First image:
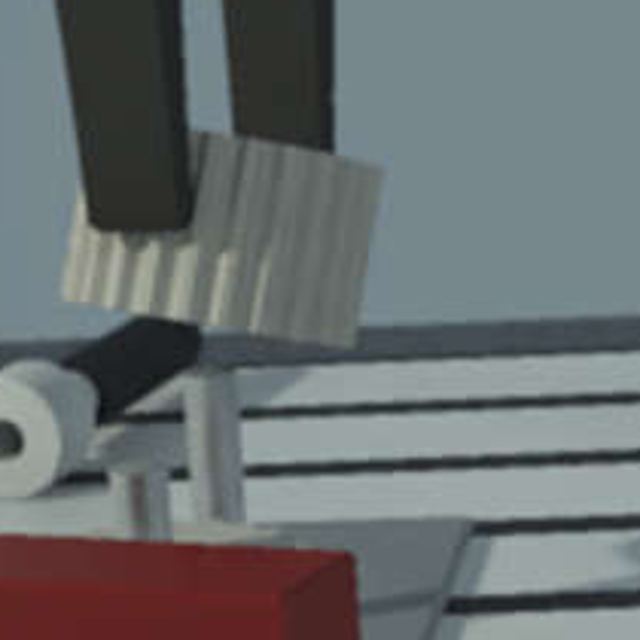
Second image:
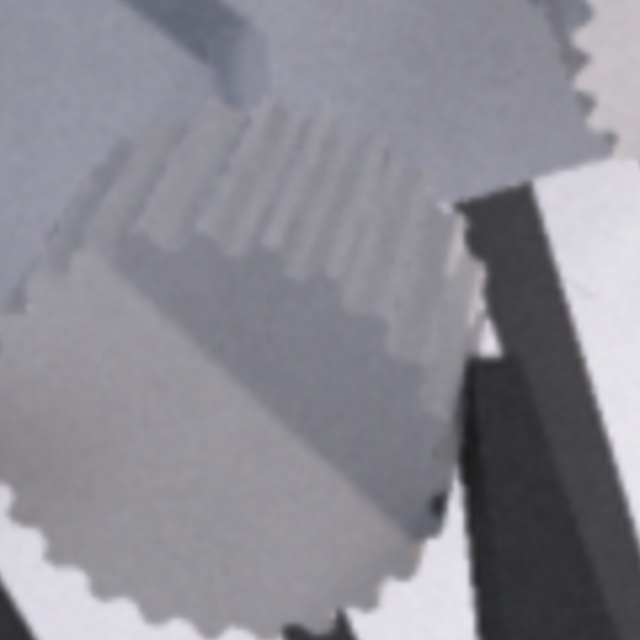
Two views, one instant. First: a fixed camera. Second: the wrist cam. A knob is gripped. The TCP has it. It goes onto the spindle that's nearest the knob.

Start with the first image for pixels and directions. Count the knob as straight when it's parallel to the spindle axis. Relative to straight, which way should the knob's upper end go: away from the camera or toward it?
Its upper end should go toward the camera.

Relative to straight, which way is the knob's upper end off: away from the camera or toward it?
Its upper end is off away from the camera.

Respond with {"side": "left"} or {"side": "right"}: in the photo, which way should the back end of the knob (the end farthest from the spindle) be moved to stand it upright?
{"side": "left"}

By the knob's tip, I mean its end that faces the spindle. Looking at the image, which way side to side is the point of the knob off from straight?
Left
